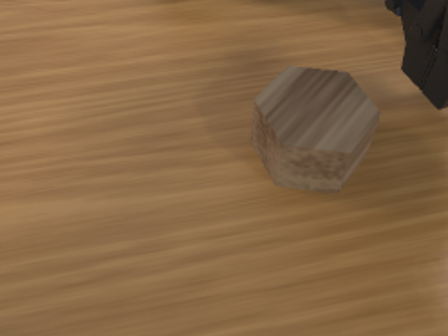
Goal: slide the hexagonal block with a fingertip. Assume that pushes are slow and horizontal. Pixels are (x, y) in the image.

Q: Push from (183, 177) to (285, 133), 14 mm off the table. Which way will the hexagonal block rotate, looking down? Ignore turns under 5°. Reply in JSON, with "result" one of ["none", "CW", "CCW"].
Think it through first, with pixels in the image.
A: In the image, it goes mostly right.
The center of mass is at (312, 128). Projected to the push's height, it's at (314, 121).
The push's line passes through the center of mass.
Pushing right, through the center of mass, slides it with almost no turn.
Answer: {"result": "none"}
